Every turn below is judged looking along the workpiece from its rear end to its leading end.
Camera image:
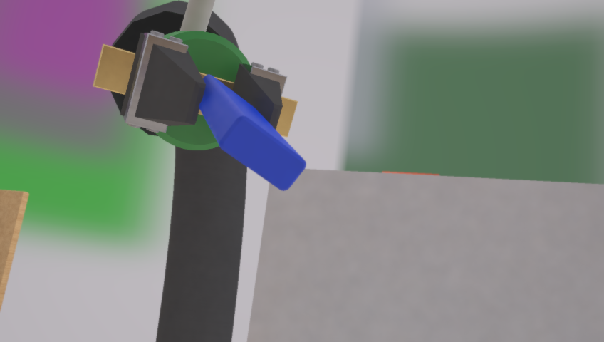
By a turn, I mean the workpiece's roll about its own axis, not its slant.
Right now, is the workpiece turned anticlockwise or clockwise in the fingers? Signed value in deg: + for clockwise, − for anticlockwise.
-21
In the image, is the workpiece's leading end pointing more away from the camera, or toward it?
Toward
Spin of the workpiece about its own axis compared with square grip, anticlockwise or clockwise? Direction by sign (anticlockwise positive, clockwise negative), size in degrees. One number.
+21
